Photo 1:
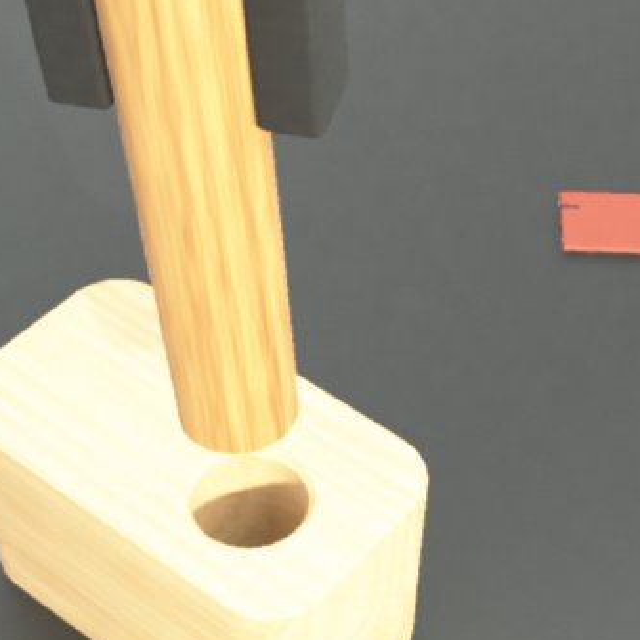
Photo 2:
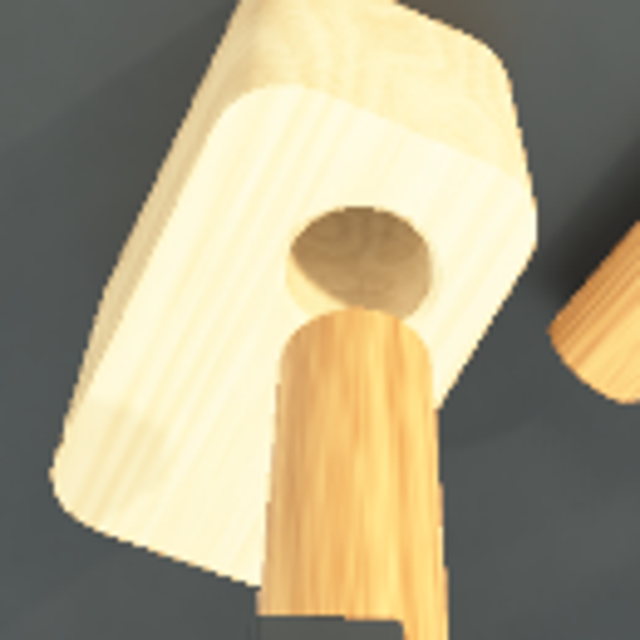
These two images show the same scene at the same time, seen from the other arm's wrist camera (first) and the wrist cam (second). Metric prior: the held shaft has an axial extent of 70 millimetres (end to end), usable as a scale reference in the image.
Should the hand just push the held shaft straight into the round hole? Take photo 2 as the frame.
No. Swing the held shaft's tail end 4 degrees to the near side, pivoting on its leading end. Move the held shaft 0.9 mm to the near side. Then guide it straight in.
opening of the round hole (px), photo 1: [249, 496]
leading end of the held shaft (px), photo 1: [238, 409]
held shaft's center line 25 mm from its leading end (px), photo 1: [215, 255]
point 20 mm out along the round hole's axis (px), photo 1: [243, 394]
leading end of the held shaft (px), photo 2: [355, 370]
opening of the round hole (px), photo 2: [359, 276]
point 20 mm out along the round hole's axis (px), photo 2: [358, 381]
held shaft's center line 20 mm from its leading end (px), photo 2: [353, 512]
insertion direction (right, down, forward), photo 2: [-0.02, -0.45, 0.89]
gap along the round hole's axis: 16.7 mm
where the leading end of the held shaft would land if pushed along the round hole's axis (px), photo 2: [356, 283]
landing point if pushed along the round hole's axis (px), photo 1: [243, 493]
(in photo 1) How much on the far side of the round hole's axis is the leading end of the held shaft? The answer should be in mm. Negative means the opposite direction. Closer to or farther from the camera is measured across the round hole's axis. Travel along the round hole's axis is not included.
0.6
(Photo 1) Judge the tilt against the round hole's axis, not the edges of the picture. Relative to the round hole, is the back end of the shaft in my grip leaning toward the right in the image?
No
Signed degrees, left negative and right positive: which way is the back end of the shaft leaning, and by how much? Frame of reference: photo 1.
-4°
